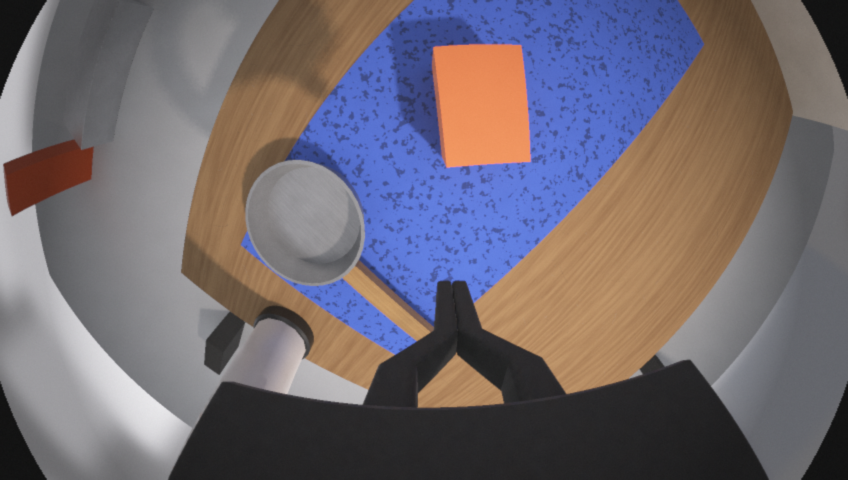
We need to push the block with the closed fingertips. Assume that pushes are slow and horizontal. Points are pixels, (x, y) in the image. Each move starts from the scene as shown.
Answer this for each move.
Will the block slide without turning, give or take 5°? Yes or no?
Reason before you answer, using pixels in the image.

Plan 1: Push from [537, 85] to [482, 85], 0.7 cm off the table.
Center of mass: [477, 106]
Looking along the push, its line passes 2.2 cm right of the center of mass.
Pushing on the right turns it counterclockwise.
Answer: No

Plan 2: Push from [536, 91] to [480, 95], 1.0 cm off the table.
Center of mass: [477, 106]
Looking along the push, its line passes 1.1 cm right of the center of mass.
Pushing on the right turns it counterclockwise.
Answer: No

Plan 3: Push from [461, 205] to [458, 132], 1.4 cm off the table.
Center of mass: [477, 106]
Looking along the push, its line passes 1.5 cm left of the center of mass.
Pushing on the left turns it clockwise.
Answer: No

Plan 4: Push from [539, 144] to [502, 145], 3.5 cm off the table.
Center of mass: [477, 106]
Looking along the push, its line passes 3.4 cm left of the center of mass.
Pushing on the left turns it clockwise.
Answer: No

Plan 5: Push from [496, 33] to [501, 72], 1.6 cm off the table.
Center of mass: [477, 106]
Looking along the push, its line passes 2.9 cm left of the center of mass.
Pushing on the left turns it clockwise.
Answer: No

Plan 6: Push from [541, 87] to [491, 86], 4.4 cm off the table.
Center of mass: [477, 106]
Looking along the push, its line passes 1.5 cm right of the center of mass.
Pushing on the right turns it counterclockwise.
Answer: No

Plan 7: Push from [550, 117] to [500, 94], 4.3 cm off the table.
Center of mass: [477, 106]
Looking along the push, its line passes 1.5 cm right of the center of mass.
Pushing on the right turns it counterclockwise.
Answer: No

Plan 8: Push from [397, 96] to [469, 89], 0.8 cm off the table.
Center of mass: [477, 106]
Looking along the push, its line passes 1.8 cm left of the center of mass.
Pushing on the left turns it clockwise.
Answer: No
